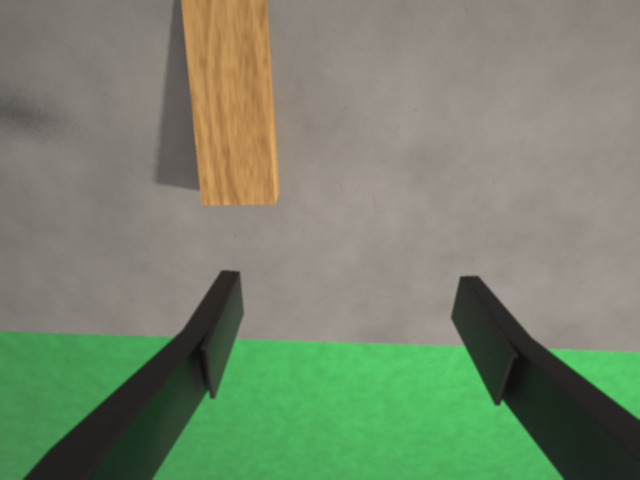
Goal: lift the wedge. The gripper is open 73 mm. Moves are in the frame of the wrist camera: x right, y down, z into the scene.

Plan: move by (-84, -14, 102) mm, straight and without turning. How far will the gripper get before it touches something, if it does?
All the way

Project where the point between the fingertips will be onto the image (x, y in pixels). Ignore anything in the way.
(204, 247)

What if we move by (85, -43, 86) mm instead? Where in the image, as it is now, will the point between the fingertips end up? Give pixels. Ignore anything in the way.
(480, 199)

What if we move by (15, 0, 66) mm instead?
(366, 275)

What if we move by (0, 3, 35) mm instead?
(341, 289)

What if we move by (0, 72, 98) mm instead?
(335, 384)

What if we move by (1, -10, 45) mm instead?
(342, 259)

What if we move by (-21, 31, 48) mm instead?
(296, 342)

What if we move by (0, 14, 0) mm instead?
(348, 336)

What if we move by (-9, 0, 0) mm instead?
(320, 294)
